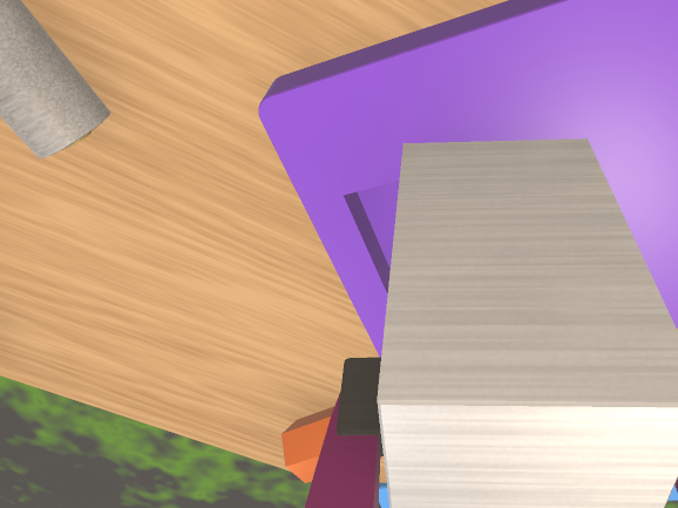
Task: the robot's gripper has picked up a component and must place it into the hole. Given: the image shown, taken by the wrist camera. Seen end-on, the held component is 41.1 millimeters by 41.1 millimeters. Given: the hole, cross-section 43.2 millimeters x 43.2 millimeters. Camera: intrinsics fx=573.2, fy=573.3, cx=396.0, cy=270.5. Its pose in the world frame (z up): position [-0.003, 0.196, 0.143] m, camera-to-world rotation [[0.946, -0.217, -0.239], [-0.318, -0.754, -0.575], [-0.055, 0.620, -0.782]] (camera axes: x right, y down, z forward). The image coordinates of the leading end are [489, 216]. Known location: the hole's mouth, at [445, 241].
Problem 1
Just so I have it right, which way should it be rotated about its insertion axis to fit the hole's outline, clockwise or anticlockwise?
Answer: Anticlockwise
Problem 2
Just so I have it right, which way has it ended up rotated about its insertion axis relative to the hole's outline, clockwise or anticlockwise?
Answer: Clockwise
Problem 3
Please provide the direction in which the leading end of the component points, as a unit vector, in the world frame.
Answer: [0.00, 0.00, -1.00]
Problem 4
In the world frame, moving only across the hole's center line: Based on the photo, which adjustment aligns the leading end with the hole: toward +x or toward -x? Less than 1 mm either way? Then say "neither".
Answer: -x
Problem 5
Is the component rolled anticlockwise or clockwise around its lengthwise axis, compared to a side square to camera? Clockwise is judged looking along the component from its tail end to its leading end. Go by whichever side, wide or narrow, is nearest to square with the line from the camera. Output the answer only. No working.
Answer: Clockwise
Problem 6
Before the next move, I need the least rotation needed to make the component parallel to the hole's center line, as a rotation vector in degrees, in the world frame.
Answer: [0, 0, 0]
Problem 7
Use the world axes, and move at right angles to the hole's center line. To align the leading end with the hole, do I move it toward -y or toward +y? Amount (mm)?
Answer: -y, 9.8 mm
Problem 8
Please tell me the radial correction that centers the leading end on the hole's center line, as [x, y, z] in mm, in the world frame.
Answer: [-14.1, -9.8, 0.0]
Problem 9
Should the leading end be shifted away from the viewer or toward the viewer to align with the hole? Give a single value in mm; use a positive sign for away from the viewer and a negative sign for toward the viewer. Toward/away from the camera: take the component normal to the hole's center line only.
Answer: 12.3
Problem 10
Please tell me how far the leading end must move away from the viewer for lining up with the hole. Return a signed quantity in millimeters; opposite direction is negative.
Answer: 12.3
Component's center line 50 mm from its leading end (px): [510, 368]
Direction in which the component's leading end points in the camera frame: [0.05, -0.62, 0.78]
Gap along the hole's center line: 8.5 mm
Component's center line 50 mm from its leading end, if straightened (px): [510, 368]
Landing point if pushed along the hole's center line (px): [487, 198]
